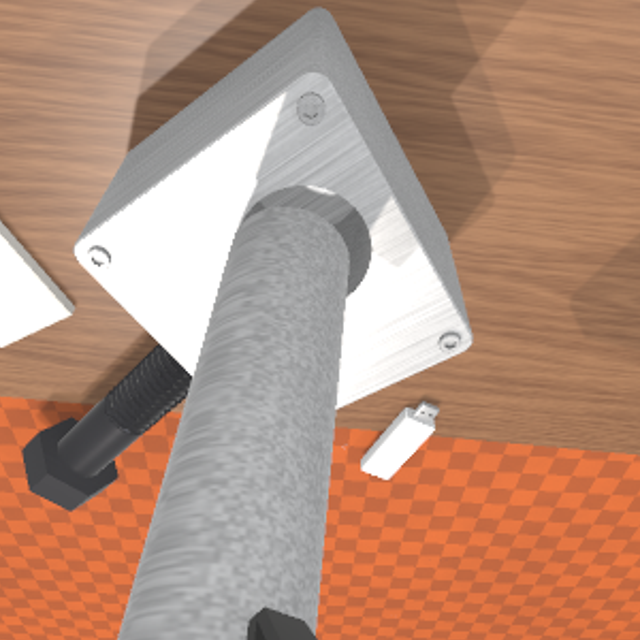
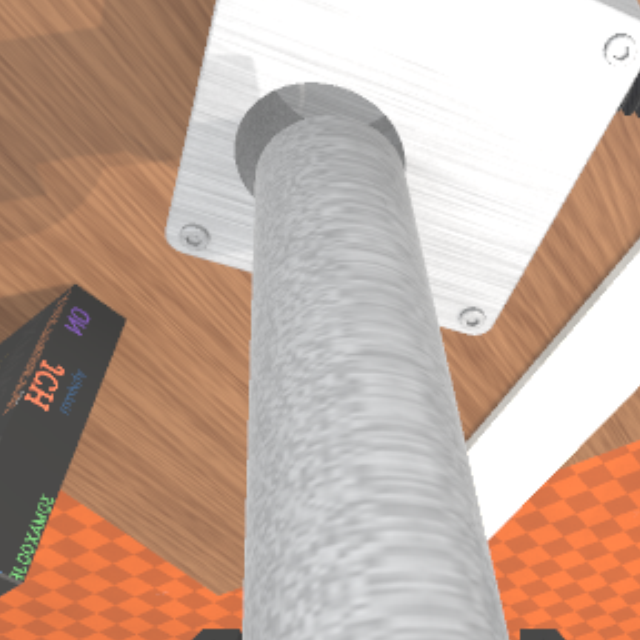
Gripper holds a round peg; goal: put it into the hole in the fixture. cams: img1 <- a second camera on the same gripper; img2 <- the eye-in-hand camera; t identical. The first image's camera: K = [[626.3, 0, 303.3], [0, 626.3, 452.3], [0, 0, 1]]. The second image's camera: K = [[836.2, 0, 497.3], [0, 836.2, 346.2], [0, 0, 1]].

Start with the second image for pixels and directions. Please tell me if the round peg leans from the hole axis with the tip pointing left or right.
left

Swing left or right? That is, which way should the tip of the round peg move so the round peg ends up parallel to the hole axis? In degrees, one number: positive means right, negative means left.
7

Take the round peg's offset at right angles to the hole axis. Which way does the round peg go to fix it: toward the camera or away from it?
Toward the camera, 2.0 mm.

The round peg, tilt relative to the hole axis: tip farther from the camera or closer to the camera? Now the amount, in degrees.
2 degrees farther

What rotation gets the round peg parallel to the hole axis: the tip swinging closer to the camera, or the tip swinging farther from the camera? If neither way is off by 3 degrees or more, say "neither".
neither

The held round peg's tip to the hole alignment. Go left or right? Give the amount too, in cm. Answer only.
0.22 cm left

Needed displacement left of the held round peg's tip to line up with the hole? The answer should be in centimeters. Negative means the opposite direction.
0.22
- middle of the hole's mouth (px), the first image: [303, 253]
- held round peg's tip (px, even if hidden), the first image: [290, 256]
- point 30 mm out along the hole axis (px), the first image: [298, 330]
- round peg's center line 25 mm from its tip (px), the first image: [276, 330]
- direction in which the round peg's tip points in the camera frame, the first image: [0.10, -0.79, 0.60]
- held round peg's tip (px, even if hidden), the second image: [331, 178]
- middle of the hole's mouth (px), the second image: [321, 161]
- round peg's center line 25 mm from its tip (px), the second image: [339, 257]
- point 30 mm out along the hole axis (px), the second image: [304, 260]
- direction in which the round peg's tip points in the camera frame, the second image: [-0.20, -0.66, 0.72]
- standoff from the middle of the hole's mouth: 0.16 cm
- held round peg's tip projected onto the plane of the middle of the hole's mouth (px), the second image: [331, 173]
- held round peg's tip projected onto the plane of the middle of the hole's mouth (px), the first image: [290, 252]

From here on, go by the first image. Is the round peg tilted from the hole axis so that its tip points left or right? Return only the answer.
right
